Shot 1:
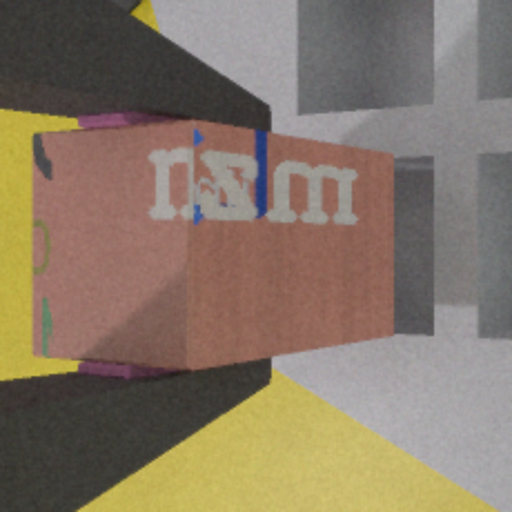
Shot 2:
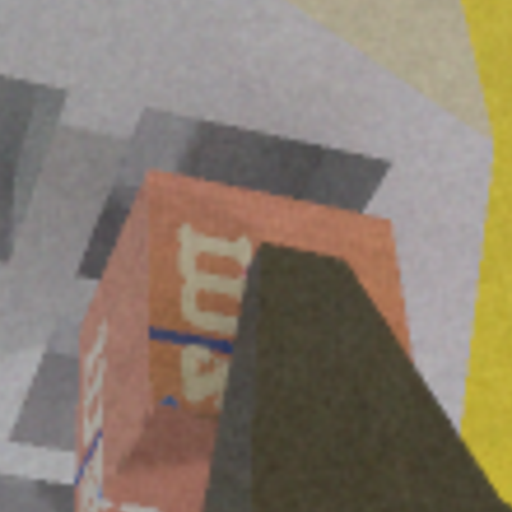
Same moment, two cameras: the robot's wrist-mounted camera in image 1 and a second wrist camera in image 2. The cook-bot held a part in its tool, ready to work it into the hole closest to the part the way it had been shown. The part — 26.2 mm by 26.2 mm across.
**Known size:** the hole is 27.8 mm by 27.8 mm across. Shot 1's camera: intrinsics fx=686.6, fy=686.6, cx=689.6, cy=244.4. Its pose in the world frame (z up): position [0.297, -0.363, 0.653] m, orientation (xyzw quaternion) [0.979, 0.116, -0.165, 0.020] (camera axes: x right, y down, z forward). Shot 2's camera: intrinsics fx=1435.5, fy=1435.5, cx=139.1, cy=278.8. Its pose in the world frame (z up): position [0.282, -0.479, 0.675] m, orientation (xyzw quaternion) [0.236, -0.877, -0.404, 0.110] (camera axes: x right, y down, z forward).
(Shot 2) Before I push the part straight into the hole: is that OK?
Yes. It's lined up and straight, so guide it straight in.
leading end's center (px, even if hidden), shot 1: (325, 244)
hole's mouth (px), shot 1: (363, 245)
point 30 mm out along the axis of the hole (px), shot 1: (167, 246)
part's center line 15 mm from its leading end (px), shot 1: (229, 244)
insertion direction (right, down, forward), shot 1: [0.33, 0.00, 0.95]
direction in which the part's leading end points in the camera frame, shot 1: [0.33, 0.00, 0.95]
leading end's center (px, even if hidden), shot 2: (229, 272)
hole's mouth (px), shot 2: (227, 221)
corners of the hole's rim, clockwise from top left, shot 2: (144, 106), (394, 161), (298, 318), (74, 276)
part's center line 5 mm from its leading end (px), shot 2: (231, 308)
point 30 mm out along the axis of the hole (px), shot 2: (240, 446)
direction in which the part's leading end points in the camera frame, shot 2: [0.00, -0.76, 0.65]
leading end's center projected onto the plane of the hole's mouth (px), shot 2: (226, 222)
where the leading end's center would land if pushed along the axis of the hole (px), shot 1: (363, 244)
